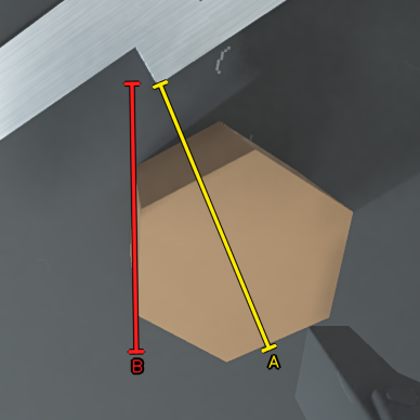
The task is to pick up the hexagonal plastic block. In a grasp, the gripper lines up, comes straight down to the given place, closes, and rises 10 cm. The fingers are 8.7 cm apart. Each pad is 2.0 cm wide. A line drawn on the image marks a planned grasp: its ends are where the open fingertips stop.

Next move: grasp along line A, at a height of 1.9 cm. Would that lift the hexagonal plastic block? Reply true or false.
true
